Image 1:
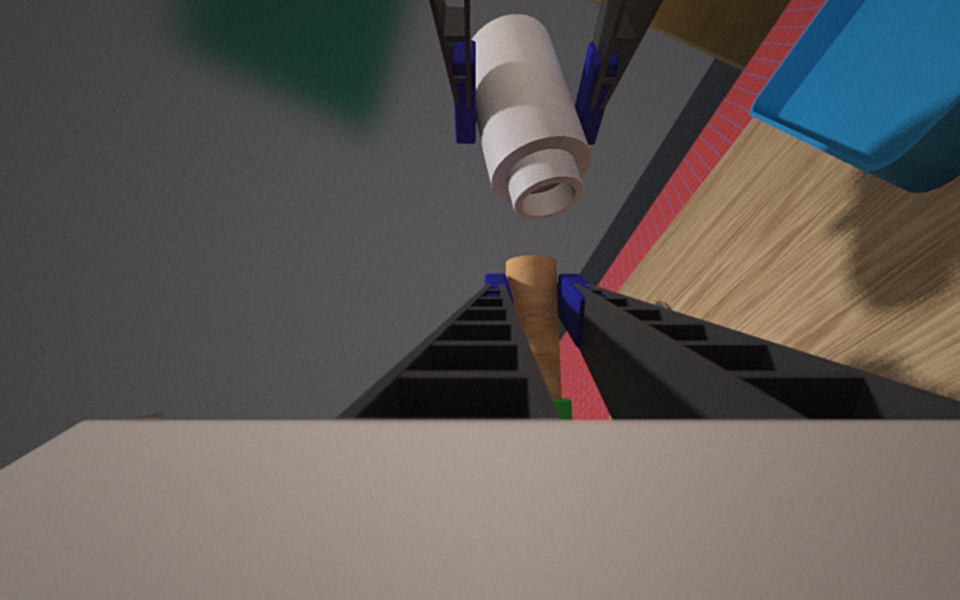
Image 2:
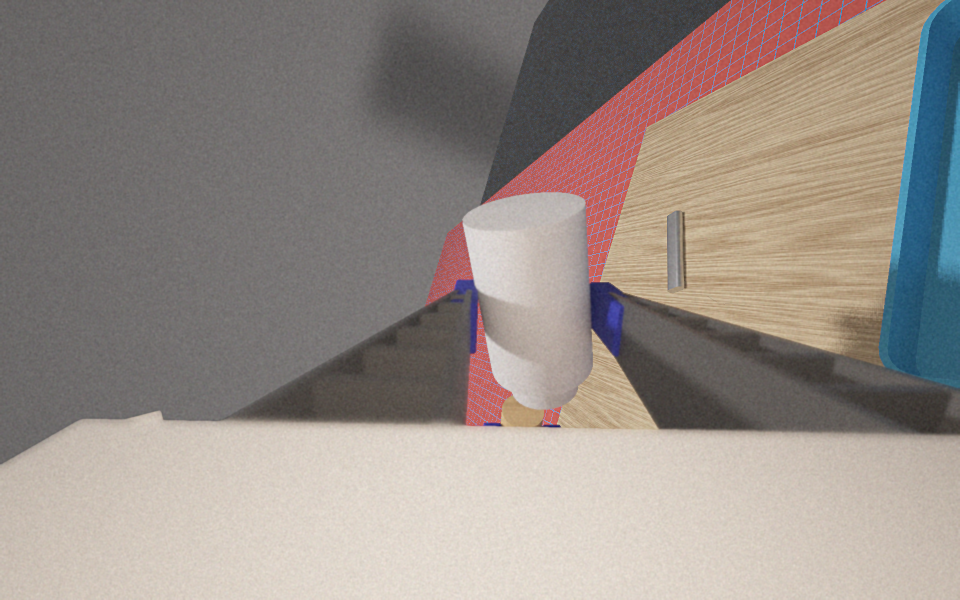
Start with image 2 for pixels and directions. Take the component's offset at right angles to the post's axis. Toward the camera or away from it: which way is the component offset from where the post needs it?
Toward
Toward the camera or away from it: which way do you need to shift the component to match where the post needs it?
Away
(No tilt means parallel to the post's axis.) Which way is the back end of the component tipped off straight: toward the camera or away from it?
The back end is tipped away from the camera.
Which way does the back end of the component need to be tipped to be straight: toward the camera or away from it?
The back end needs to be tipped toward the camera.
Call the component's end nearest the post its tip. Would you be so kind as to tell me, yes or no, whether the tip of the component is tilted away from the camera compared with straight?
No
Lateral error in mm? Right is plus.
7.0 mm
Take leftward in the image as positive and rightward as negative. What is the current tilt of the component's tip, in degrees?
-12.3°
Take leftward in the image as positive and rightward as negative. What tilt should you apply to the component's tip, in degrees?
12.3°
